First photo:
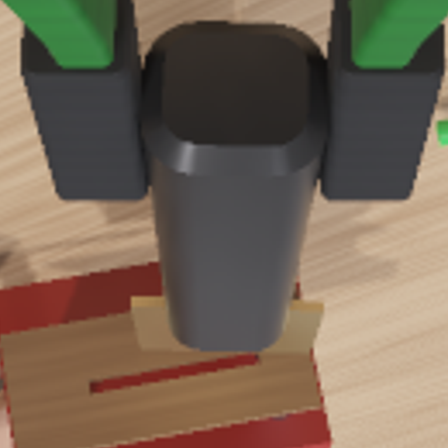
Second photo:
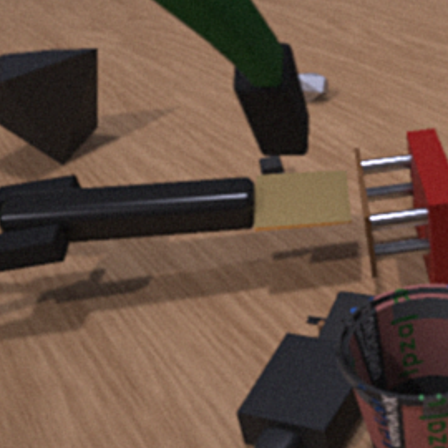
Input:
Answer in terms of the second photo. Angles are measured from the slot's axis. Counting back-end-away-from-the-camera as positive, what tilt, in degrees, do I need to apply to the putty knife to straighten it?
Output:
2 degrees
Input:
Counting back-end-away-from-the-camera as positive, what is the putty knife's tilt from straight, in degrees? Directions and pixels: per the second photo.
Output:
-2 degrees
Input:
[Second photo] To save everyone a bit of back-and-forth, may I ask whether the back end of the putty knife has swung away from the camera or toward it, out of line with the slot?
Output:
Toward
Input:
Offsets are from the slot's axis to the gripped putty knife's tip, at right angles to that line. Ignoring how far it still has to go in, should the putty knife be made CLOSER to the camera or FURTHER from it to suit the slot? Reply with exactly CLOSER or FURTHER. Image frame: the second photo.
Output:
CLOSER
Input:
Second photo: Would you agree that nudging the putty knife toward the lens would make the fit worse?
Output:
No
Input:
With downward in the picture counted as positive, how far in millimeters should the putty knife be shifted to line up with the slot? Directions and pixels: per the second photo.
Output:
+3.1 mm
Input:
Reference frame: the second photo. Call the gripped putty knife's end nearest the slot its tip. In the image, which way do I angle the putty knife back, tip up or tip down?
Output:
Tip up
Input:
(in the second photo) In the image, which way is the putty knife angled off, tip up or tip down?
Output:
Tip down
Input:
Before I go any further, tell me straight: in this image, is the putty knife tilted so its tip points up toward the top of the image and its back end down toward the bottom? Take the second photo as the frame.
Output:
No
